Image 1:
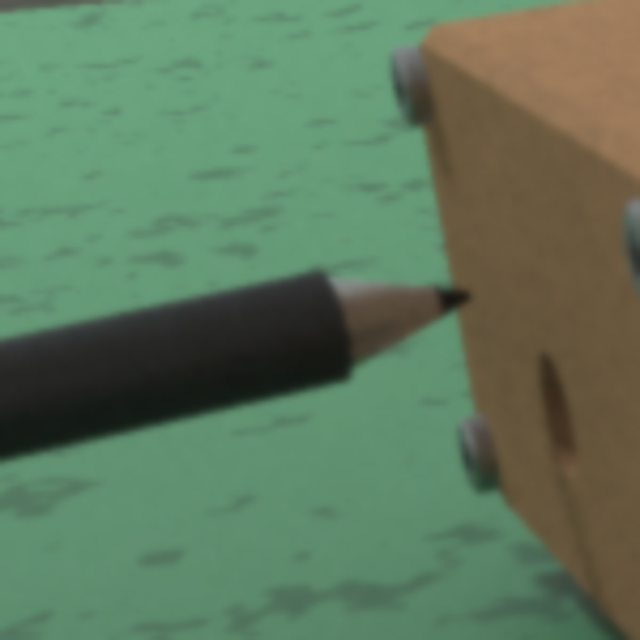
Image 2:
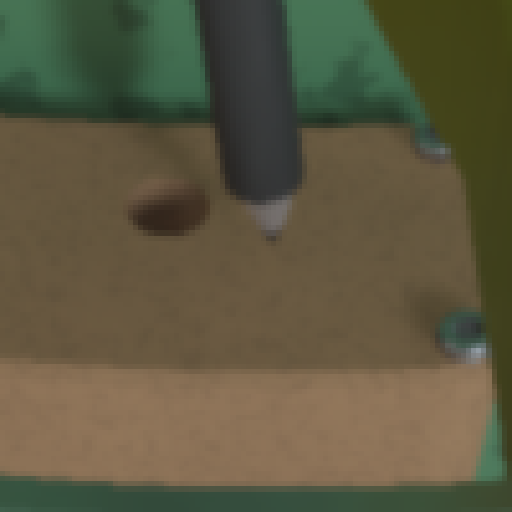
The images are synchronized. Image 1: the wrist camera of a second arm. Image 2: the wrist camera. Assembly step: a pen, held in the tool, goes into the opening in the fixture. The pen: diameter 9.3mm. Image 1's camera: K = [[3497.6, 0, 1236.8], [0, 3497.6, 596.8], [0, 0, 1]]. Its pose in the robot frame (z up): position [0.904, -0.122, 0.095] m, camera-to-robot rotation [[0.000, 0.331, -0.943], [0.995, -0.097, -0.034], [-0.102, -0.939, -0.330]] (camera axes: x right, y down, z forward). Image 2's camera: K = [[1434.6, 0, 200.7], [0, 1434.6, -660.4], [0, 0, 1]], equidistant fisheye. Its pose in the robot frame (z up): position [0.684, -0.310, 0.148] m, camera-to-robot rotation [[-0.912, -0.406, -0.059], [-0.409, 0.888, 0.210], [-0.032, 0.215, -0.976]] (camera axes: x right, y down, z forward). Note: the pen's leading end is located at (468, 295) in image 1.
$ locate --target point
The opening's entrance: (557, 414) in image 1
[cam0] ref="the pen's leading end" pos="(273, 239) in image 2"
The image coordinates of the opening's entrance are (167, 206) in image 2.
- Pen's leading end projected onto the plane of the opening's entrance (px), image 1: (505, 288)
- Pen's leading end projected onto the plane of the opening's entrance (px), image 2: (272, 255)
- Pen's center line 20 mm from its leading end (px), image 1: (228, 349)
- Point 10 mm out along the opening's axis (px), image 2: (166, 151)
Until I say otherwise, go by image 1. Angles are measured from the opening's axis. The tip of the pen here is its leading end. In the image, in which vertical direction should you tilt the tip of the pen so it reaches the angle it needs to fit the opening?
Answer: Down
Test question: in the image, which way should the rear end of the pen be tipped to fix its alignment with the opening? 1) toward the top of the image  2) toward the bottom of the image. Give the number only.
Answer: 1
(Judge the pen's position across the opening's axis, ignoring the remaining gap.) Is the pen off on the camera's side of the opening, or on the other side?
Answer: the other side
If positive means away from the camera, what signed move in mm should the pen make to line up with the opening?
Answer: -10.3 mm
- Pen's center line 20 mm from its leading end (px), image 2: (256, 123)
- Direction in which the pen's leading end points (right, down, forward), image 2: [0.12, 0.97, 0.21]
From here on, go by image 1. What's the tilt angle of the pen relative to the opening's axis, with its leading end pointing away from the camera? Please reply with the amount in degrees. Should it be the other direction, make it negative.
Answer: +7
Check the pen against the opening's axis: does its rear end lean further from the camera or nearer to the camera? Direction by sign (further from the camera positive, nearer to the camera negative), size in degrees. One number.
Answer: -7
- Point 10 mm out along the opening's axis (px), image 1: (433, 440)
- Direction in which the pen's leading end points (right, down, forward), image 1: [0.85, -0.25, 0.46]
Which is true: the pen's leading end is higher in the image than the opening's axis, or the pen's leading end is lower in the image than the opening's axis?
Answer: Higher
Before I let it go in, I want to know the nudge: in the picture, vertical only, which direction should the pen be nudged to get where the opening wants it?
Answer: Down
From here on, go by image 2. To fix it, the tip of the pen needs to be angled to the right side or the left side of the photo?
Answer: It needs to be angled to the left side.
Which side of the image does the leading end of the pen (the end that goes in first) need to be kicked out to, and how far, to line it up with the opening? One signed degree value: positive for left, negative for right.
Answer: 7°
